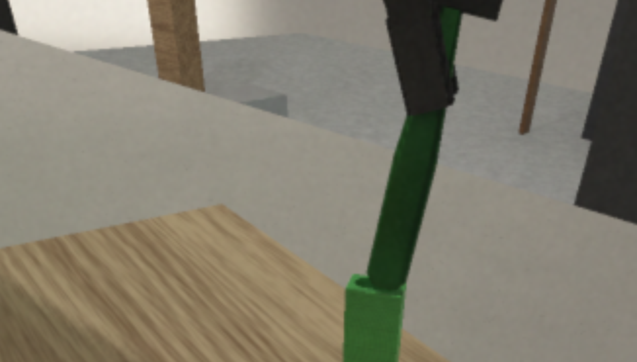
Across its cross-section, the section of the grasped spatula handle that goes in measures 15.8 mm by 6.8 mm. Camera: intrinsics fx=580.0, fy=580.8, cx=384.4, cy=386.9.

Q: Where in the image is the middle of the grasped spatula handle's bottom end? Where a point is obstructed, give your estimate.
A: [383, 287]
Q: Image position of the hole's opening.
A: [376, 284]
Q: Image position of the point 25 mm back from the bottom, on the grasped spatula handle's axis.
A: [400, 221]
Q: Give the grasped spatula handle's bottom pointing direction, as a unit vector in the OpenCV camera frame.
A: [-0.24, 0.90, 0.37]
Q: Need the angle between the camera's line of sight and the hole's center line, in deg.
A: 61.9°
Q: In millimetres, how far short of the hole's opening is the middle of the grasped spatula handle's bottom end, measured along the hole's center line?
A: 1.1 mm
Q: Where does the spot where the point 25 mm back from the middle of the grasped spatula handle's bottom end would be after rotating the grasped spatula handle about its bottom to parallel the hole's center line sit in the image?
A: [388, 224]
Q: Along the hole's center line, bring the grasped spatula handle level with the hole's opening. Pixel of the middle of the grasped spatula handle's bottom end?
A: [383, 290]
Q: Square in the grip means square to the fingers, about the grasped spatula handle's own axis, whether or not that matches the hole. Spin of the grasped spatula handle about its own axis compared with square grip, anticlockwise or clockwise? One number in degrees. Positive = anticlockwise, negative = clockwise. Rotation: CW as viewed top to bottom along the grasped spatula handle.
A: -1.1
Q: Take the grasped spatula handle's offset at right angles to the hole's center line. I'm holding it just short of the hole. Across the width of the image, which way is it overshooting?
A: To the right.
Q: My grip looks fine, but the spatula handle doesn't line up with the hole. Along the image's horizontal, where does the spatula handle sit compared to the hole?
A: To the right of it.
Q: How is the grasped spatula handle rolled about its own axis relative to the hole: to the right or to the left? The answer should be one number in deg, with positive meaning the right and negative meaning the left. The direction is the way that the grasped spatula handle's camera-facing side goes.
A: 0.0
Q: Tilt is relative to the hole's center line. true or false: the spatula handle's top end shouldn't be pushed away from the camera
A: true
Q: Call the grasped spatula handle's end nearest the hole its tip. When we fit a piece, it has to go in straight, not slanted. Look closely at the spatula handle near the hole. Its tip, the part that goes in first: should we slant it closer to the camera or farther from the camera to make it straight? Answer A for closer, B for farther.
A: B
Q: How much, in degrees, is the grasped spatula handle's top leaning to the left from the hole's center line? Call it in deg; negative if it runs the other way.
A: -9.5
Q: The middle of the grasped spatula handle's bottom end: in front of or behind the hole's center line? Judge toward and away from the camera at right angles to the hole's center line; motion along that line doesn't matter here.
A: in front
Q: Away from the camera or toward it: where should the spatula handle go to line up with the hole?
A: Away from it
